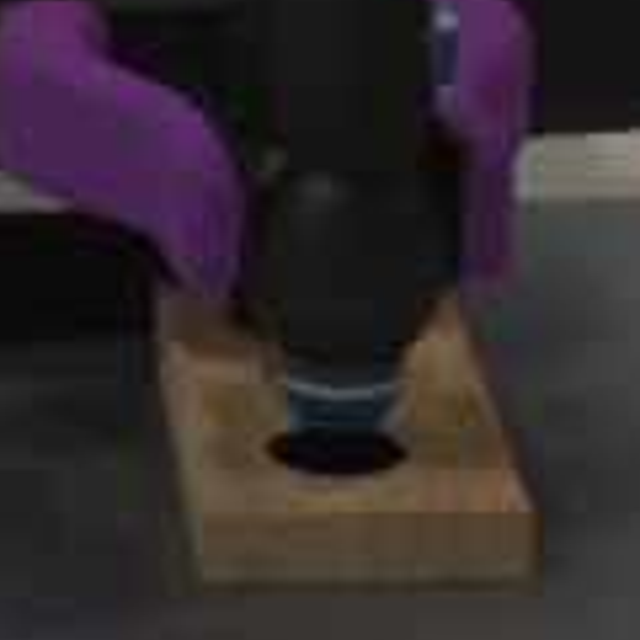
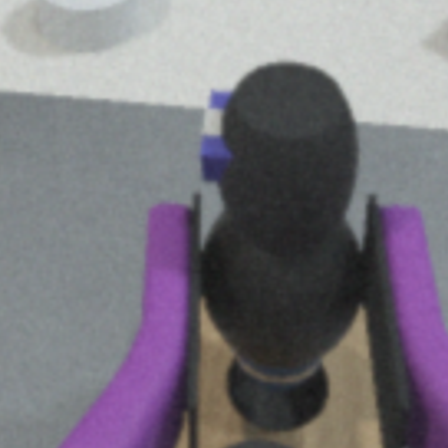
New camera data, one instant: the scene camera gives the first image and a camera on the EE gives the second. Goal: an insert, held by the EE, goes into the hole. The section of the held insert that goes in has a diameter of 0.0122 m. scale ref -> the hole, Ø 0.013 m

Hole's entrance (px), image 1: (336, 450)
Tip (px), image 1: (339, 416)
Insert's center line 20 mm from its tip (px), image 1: (346, 233)
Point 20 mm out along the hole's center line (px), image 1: (342, 269)
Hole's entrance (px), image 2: (277, 383)
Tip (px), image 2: (277, 361)
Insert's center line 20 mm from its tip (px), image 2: (282, 260)
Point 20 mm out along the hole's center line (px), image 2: (283, 283)
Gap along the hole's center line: 4 mm
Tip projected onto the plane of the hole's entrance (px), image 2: (276, 380)
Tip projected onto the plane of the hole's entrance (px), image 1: (338, 452)
